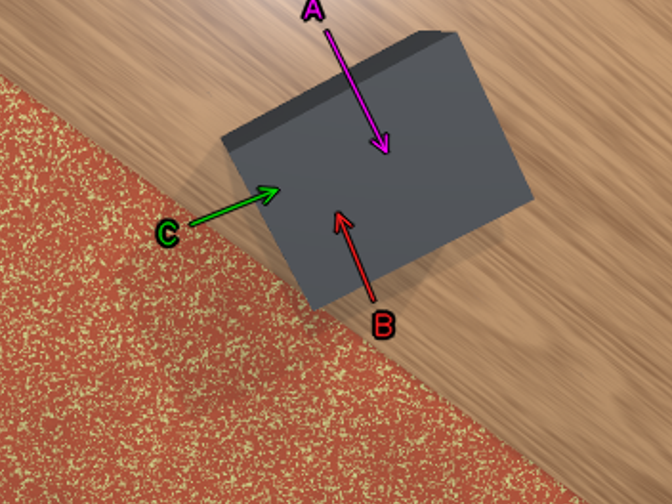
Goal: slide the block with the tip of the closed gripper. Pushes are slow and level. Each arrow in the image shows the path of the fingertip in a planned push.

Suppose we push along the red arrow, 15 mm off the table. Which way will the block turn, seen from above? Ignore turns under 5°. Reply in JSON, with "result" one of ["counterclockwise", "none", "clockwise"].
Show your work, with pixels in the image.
The push goes from (373, 300) to (338, 214).
In the image, it goes mostly up.
The center of mass is at (367, 166).
The push's line passes left of the center of mass.
Pushing up, left of the center of mass, turns it clockwise.
Answer: {"result": "clockwise"}
